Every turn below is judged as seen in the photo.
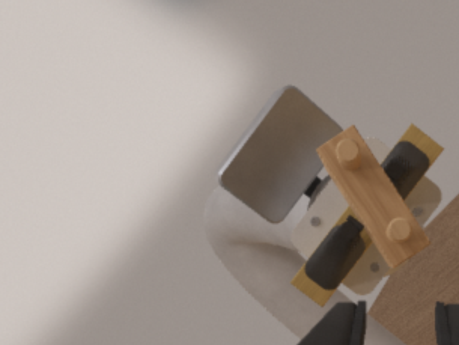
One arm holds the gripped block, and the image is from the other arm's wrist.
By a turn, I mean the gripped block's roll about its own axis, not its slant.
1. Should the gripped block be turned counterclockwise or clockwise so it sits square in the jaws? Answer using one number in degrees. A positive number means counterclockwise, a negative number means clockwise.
19
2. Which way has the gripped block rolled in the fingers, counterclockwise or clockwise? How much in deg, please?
Clockwise, 19°
